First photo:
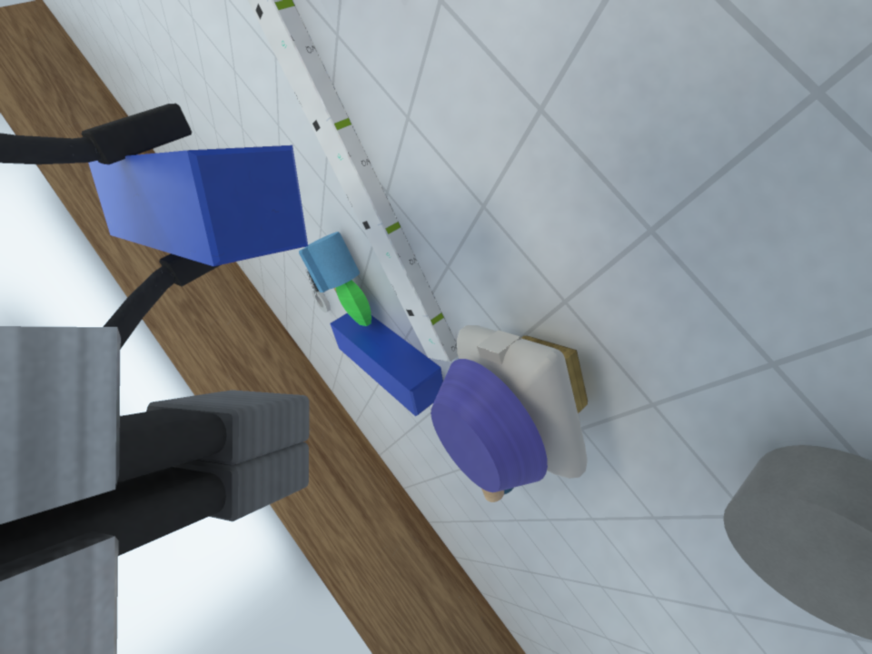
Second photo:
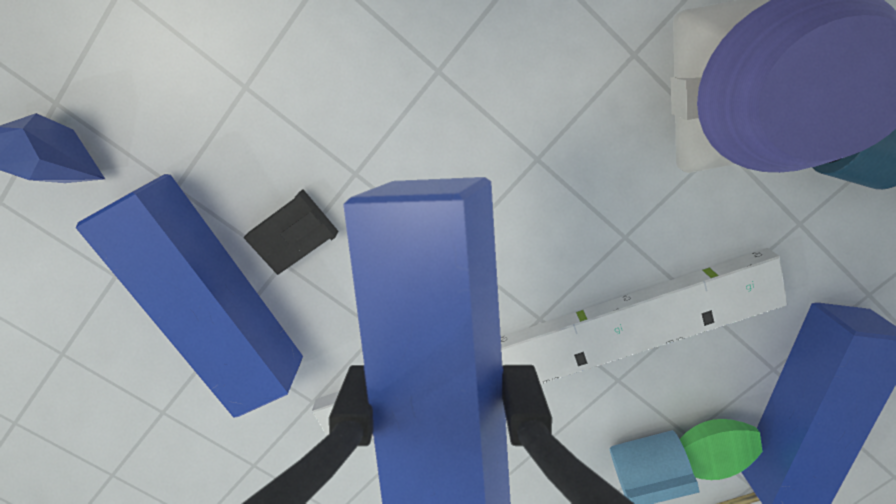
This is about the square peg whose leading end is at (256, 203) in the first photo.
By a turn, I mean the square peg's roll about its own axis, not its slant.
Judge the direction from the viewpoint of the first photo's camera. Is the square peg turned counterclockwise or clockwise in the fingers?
clockwise
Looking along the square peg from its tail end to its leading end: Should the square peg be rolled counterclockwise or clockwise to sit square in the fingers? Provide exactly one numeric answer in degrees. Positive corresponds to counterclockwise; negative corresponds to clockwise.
-16
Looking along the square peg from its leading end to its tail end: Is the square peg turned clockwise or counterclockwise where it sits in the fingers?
clockwise
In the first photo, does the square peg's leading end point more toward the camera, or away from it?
toward
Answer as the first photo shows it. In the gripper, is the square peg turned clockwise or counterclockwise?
clockwise
